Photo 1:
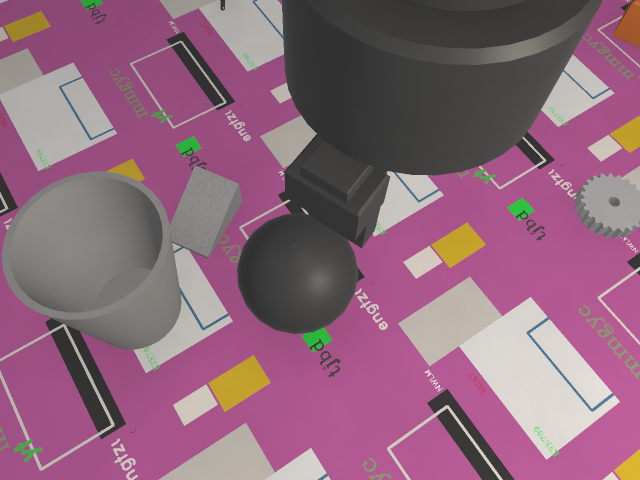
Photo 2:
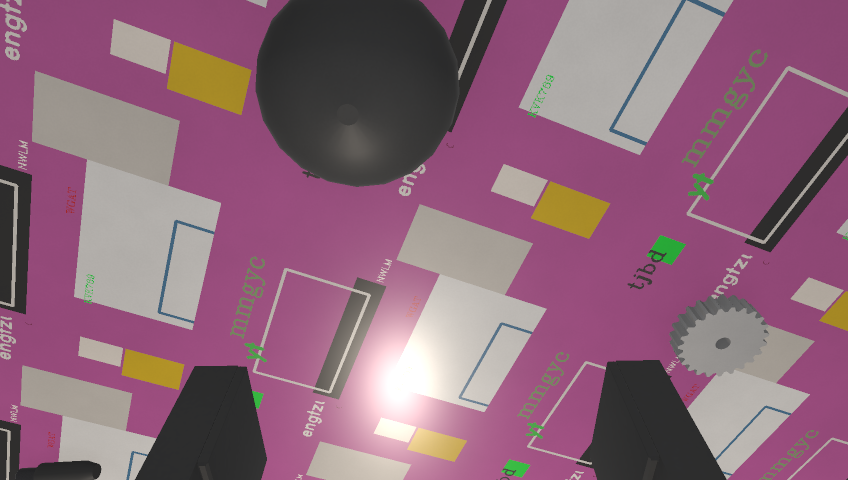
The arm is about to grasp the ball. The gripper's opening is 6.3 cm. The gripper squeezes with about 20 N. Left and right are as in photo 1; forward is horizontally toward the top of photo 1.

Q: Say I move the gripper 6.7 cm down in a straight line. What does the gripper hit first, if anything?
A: Nothing
